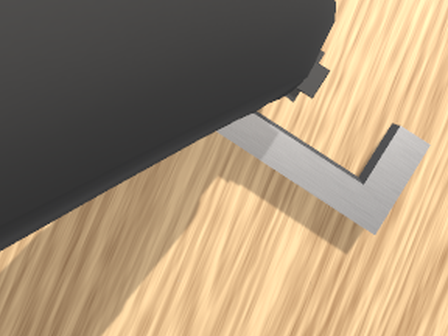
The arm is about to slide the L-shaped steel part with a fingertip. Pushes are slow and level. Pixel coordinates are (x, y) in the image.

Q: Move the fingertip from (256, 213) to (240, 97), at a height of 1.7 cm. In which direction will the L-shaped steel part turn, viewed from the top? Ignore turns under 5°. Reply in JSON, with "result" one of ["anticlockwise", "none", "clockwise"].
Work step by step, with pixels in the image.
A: In the image, it goes mostly up.
The center of mass is at (325, 162).
The push's line passes left of the center of mass.
Pushing up, left of the center of mass, turns it clockwise.
Answer: {"result": "clockwise"}
